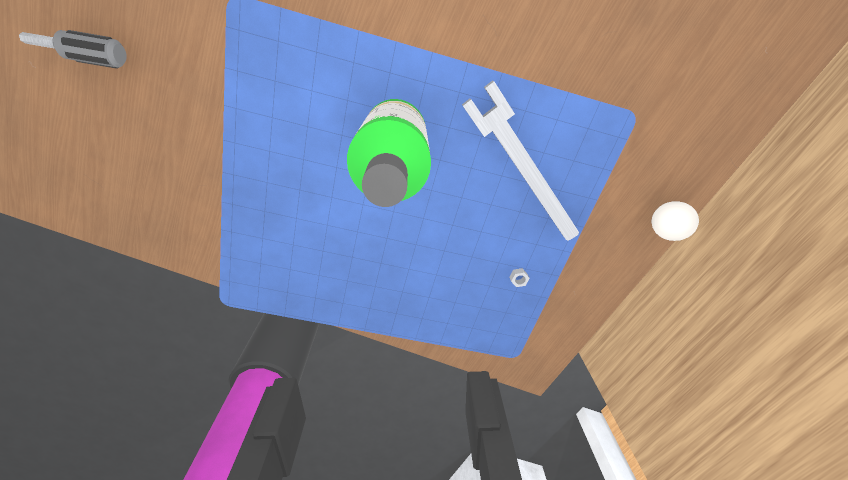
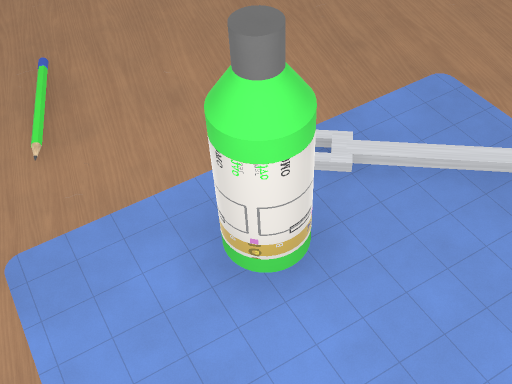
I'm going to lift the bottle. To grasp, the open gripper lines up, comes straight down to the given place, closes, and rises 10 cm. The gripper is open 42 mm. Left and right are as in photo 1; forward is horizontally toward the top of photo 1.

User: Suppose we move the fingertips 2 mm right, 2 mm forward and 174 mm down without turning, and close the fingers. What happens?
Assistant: A finger hits the bottle on the way in.
